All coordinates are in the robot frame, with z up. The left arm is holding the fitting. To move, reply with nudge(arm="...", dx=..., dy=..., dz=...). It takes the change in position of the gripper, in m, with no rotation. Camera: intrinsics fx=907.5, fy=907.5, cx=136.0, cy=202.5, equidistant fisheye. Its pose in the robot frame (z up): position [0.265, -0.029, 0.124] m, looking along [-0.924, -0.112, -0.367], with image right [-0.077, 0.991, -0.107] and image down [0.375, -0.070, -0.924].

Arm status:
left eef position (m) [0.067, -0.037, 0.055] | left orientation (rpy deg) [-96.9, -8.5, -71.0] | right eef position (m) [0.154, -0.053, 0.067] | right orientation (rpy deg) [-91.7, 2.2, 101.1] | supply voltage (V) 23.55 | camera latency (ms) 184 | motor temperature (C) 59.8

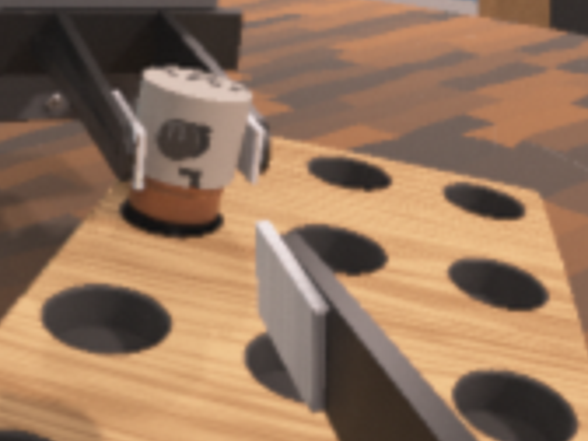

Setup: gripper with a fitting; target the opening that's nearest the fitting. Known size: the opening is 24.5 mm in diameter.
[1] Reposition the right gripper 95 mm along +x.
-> nudge(arm="right", dx=0.095, dy=0.000, dz=0.000)
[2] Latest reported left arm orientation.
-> [-96.9, -8.5, -71.0]
